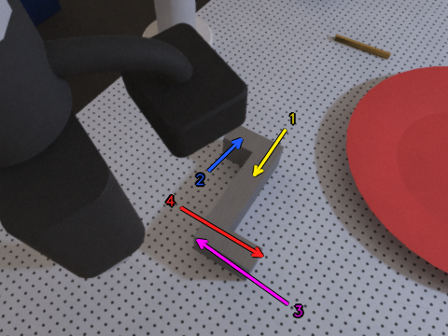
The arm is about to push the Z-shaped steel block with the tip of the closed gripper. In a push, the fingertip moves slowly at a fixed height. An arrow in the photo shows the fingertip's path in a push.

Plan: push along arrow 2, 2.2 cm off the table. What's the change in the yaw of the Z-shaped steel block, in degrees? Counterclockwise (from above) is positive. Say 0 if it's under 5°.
-12
